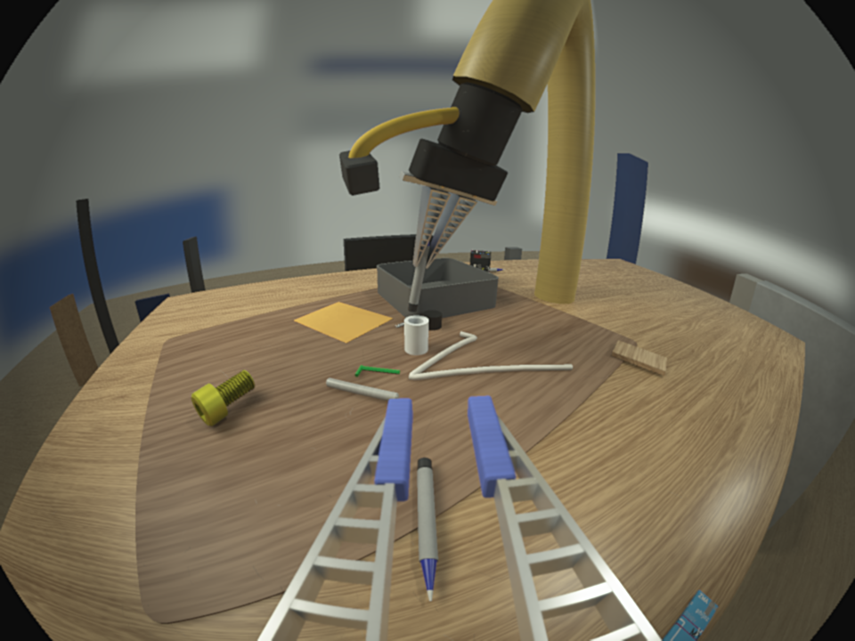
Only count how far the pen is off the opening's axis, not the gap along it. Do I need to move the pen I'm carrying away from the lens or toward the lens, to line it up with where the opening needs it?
I need to move it toward the lens.

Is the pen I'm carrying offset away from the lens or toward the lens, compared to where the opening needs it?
It's offset away from the lens.

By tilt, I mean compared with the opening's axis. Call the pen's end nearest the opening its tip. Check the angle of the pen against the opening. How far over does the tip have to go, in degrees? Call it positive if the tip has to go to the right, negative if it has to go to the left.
+10°

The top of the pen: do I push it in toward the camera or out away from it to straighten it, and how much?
In toward the camera, 5 degrees

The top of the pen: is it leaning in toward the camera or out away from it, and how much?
Out away from the camera, 5 degrees

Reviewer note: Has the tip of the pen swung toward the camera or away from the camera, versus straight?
The tip has swung 5° toward the camera.

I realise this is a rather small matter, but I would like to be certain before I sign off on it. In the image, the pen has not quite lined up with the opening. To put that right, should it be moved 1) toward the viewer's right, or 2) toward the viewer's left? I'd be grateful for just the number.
1

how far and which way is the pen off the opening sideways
5 mm left

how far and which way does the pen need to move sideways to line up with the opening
5 mm right
